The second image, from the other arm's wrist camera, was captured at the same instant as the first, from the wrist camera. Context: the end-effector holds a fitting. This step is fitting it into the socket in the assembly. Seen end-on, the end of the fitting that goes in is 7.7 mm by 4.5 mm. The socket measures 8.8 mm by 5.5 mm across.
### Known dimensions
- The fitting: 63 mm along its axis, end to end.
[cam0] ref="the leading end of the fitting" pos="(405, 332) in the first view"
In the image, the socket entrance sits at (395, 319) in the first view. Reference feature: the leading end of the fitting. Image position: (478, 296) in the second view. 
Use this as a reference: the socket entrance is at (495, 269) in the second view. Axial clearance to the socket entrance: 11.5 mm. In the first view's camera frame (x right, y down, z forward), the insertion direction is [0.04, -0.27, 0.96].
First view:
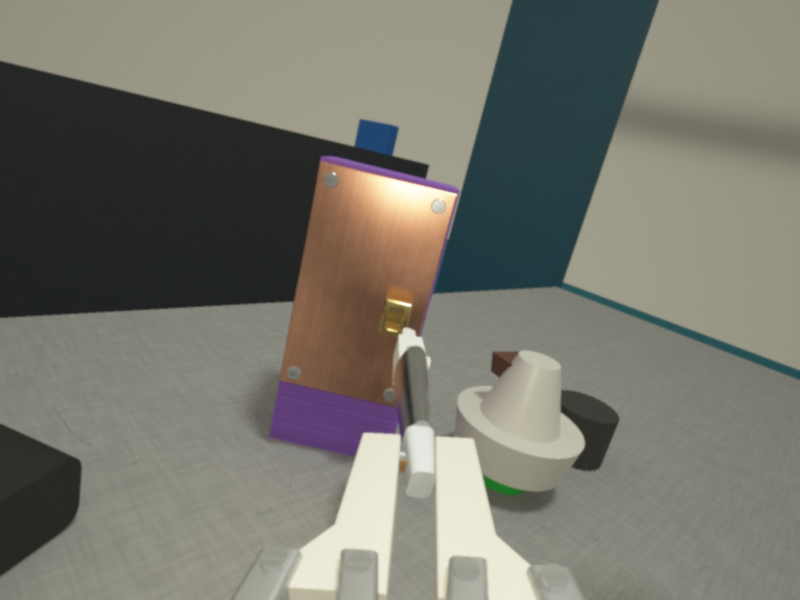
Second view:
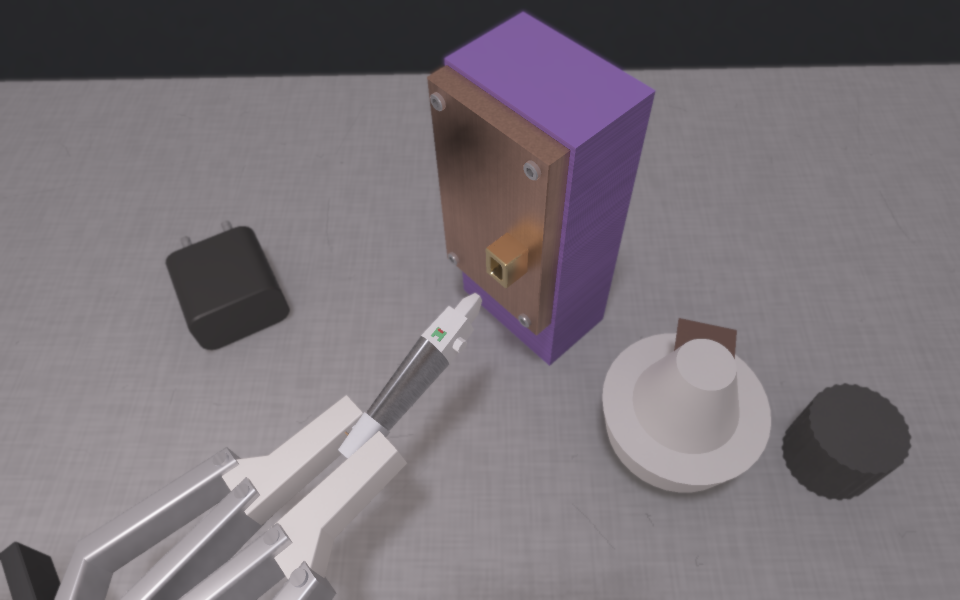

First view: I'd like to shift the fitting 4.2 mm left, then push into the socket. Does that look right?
No. Swing the fitting's rear end 6 degrees left and 14 degrees toward the camera, pivoting on its tip. Then make that move, and push it straight in.
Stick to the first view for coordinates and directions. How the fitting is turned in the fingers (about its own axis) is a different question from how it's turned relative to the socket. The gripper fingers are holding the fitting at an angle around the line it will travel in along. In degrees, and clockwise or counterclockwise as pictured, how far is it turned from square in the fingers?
11 degrees, clockwise
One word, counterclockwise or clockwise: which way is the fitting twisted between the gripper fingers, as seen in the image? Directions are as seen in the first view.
clockwise
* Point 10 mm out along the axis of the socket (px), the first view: (394, 328)
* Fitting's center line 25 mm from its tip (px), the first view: (410, 379)
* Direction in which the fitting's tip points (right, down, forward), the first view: [-0.04, -0.50, 0.87]
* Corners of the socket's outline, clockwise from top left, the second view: (489, 256), (501, 266), (501, 281), (490, 272)
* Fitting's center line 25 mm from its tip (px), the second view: (429, 358)
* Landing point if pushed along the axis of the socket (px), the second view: (504, 276)
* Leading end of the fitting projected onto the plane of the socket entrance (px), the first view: (406, 321)
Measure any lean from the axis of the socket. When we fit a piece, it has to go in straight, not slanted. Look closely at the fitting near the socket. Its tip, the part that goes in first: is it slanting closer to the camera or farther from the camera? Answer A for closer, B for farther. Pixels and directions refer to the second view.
A
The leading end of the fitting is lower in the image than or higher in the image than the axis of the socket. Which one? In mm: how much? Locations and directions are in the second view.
3.7 mm lower
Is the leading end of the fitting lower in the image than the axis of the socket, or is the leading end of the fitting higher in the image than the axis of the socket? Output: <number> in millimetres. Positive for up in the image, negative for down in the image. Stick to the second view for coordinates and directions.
-3.7
